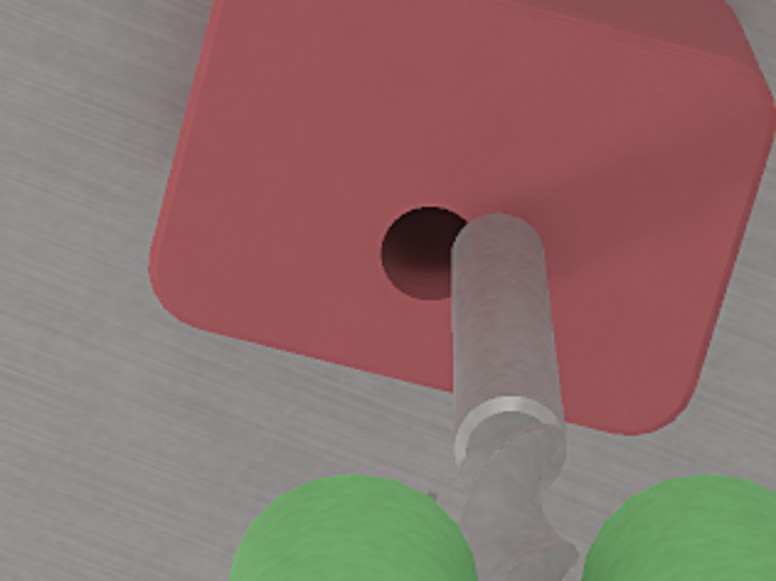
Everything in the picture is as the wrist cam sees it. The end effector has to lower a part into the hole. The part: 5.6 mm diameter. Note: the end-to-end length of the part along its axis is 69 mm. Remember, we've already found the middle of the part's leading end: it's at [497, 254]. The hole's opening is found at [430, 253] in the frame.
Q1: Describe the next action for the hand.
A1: Move the part 4 mm to the left. Then push it straight in.
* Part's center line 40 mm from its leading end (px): [515, 526]
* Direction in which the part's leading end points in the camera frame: [0.00, -0.26, 0.97]
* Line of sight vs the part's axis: 18 degrees
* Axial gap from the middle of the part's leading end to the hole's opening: 0 mm
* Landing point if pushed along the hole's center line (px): [497, 254]
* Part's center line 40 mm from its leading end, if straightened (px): [516, 526]
